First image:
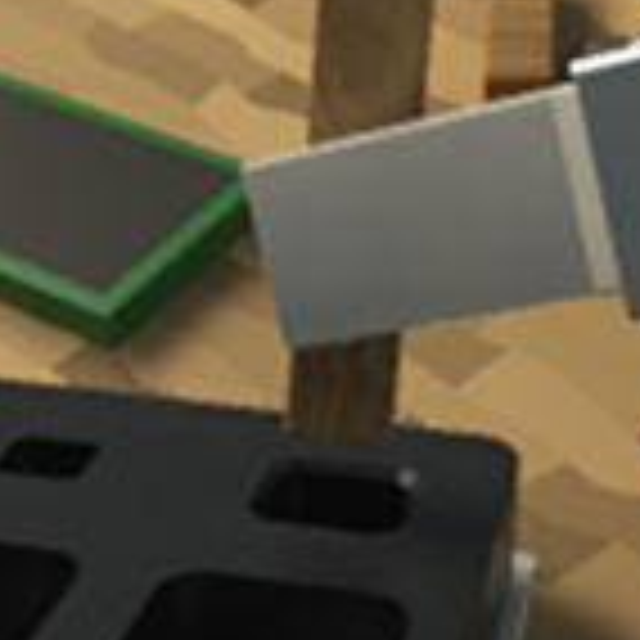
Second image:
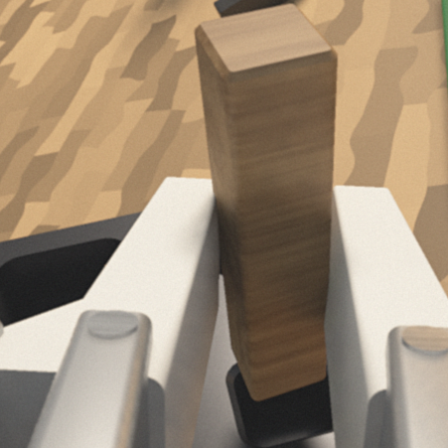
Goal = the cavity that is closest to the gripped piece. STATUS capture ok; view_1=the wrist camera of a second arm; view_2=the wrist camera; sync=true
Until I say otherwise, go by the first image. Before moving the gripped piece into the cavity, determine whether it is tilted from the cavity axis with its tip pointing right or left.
Left
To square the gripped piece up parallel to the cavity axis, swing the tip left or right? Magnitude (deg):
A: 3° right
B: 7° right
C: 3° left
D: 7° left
A
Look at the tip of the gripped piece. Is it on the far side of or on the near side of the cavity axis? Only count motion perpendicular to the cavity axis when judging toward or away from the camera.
Near side
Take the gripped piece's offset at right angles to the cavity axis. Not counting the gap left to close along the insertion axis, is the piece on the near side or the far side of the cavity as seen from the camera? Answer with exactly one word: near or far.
near
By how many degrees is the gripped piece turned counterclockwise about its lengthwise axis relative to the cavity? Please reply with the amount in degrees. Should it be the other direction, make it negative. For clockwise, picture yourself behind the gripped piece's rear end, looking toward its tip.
6
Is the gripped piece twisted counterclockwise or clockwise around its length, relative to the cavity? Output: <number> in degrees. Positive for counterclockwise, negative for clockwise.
6
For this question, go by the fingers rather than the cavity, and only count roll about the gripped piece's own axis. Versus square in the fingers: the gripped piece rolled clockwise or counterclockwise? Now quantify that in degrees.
23° counterclockwise
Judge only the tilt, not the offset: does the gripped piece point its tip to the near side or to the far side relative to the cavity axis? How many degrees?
2° to the near side
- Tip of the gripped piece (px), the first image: (340, 423)
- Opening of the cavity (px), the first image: (335, 493)
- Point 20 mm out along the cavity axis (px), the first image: (340, 359)
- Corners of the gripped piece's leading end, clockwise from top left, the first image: (300, 402), (389, 412), (383, 446), (289, 435)
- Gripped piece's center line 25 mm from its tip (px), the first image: (356, 247)
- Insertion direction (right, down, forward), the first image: [-0.03, 0.94, 0.34]
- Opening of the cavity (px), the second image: (285, 394)
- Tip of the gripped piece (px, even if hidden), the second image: (277, 362)
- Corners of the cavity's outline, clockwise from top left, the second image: (229, 368), (318, 346), (347, 421), (249, 447)
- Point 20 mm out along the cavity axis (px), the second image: (279, 328)
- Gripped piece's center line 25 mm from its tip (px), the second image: (273, 270)
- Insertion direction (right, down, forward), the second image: [0.07, 0.72, 0.69]
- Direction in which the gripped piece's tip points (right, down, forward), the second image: [0.03, 0.70, 0.71]
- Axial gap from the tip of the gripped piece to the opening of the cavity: 11.1 mm
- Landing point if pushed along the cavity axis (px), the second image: (281, 397)
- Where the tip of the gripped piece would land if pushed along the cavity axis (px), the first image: (338, 497)
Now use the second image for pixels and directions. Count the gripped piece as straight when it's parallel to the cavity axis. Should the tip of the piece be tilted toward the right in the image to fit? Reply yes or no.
yes
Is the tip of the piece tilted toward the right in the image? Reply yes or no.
no
